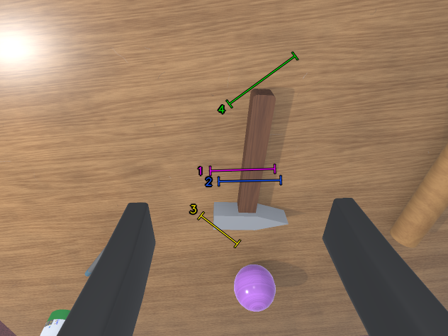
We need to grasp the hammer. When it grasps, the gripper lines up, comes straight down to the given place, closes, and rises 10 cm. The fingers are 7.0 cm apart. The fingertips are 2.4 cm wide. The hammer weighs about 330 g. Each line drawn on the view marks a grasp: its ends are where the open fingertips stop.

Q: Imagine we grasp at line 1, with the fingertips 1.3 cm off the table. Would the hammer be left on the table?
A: No.
